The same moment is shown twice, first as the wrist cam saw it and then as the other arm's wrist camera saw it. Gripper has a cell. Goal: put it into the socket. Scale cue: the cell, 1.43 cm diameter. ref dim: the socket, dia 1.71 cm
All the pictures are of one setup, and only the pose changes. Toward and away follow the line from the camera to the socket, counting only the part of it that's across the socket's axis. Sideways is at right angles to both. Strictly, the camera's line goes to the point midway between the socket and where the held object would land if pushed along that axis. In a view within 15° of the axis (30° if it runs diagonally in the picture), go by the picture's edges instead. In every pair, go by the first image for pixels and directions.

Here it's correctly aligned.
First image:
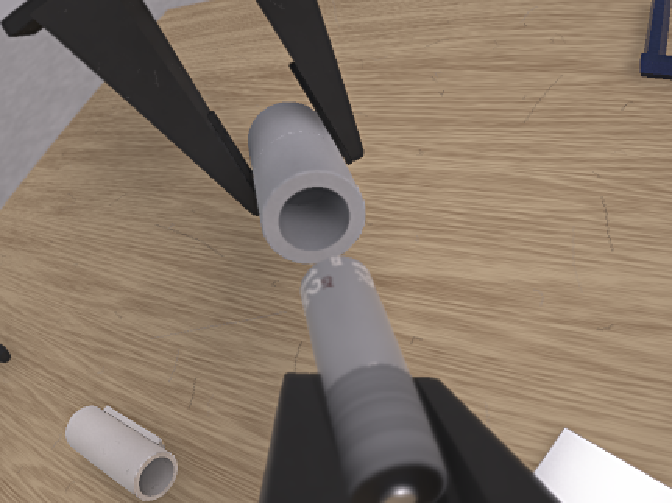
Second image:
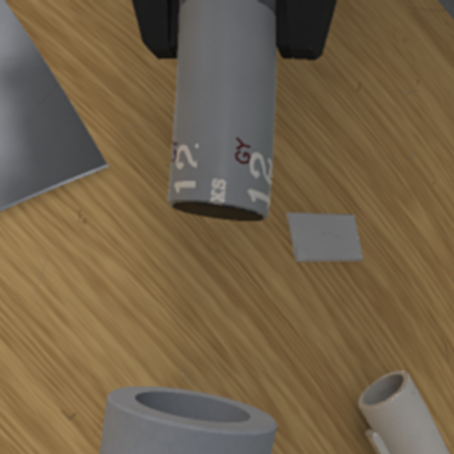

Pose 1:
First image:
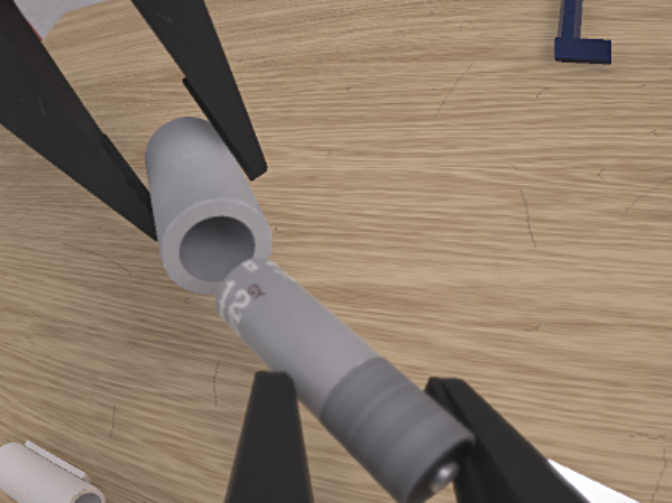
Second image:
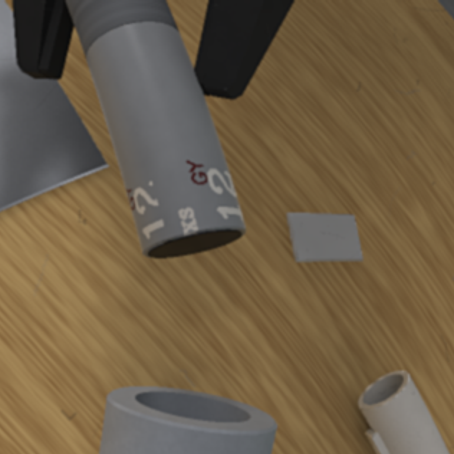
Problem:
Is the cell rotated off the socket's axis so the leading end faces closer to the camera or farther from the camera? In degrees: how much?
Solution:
9 degrees closer

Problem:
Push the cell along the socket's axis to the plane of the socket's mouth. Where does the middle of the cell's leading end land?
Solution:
[225, 230]

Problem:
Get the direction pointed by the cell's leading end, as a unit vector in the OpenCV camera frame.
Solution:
[-0.52, -0.47, 0.71]

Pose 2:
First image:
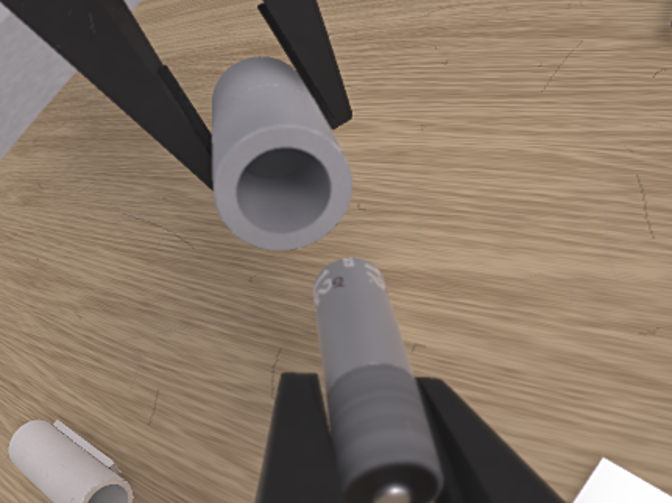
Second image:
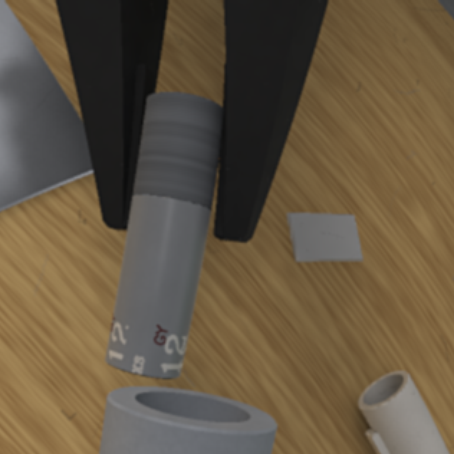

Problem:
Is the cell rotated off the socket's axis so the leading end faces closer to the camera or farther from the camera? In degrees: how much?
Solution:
2 degrees farther

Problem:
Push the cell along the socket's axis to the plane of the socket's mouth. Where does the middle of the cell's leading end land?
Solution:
[347, 286]

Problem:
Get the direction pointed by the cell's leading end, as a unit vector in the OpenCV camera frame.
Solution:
[0.04, -0.48, 0.88]

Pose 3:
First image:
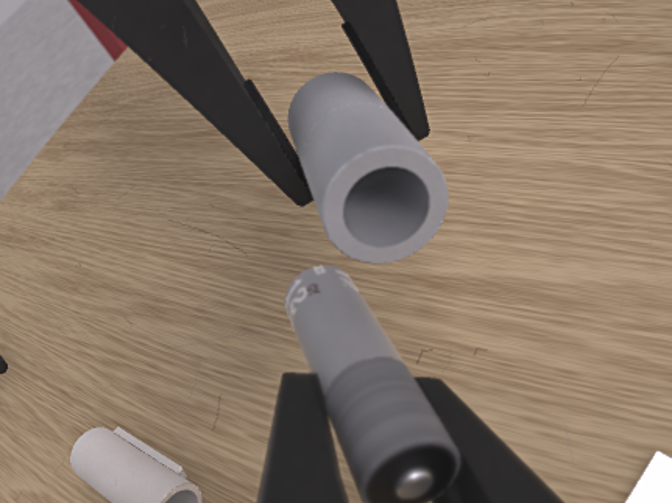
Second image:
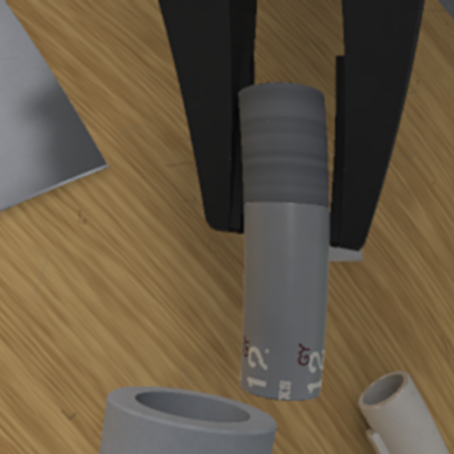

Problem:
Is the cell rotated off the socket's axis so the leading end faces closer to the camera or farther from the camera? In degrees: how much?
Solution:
3 degrees farther

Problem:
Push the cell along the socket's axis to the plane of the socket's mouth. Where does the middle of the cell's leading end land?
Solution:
[318, 291]

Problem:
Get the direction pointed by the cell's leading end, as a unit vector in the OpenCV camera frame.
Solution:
[-0.12, -0.40, 0.91]

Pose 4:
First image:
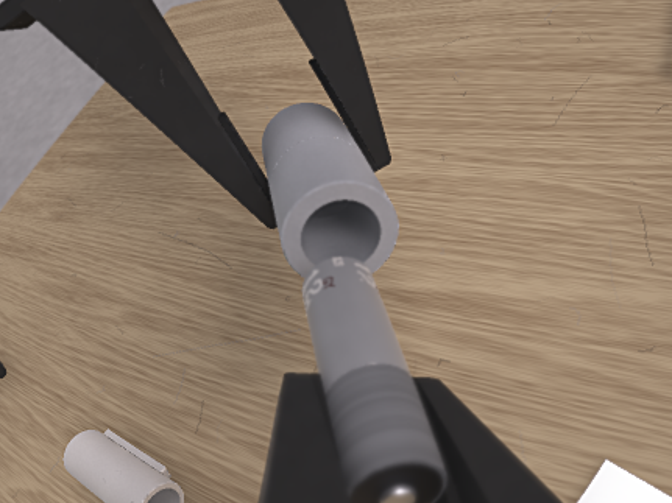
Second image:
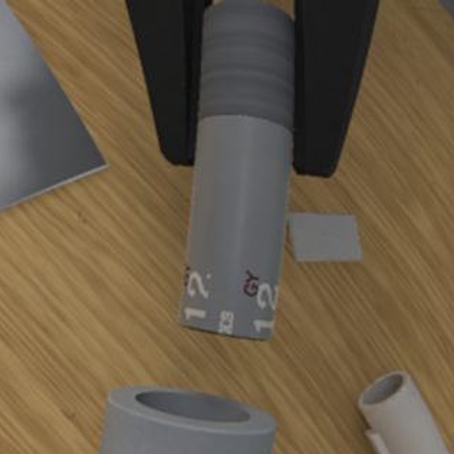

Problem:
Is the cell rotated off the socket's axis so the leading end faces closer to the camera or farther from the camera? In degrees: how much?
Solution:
0 degrees

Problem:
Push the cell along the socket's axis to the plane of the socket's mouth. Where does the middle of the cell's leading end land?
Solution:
[328, 258]

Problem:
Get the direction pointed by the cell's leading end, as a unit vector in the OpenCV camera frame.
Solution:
[-0.02, -0.48, 0.87]
